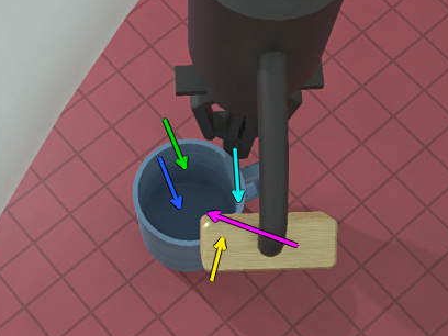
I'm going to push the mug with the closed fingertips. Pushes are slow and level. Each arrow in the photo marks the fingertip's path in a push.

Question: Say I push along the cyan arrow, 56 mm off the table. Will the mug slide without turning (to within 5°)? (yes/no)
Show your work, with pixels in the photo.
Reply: The push goes from [234, 149] to [238, 200].
In the photo, it goes mostly down.
The center of mass is at [195, 209]. Projected to the push's height, it's at [196, 201].
The push's line passes right of the center of mass.
Pushing down, right of the center of mass, turns it clockwise.
Answer: no
